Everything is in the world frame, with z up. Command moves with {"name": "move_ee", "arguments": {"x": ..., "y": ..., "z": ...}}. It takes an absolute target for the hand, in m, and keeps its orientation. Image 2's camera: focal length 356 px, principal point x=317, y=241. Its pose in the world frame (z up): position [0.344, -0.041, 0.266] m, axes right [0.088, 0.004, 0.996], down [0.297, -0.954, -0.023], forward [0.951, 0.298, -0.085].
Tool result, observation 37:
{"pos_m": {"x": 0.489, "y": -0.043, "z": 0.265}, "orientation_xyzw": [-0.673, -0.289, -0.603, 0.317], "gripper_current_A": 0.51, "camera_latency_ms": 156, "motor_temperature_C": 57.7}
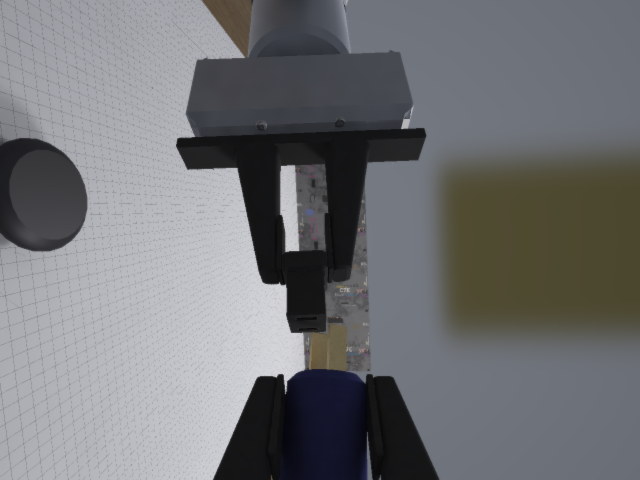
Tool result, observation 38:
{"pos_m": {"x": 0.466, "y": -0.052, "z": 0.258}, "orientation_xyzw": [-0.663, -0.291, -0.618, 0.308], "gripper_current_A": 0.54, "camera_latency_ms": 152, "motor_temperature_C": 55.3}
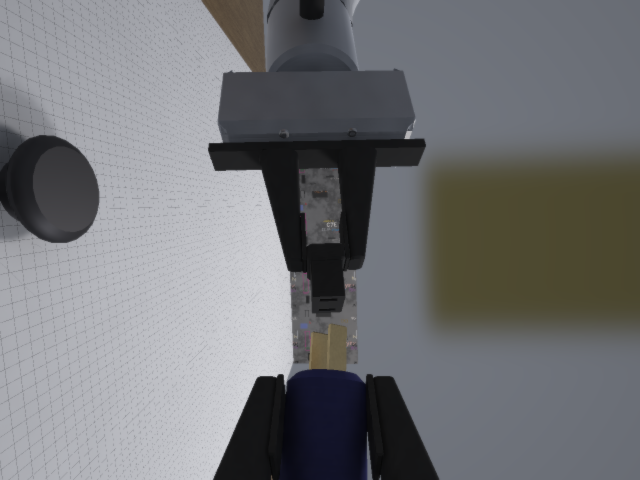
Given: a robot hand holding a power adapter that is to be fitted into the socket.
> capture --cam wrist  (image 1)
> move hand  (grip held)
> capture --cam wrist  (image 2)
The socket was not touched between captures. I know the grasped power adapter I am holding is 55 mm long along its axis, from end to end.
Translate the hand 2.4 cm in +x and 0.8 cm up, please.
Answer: {"name": "move_ee", "arguments": {"x": 0.490, "y": -0.052, "z": 0.266}}
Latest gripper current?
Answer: 0.54 A
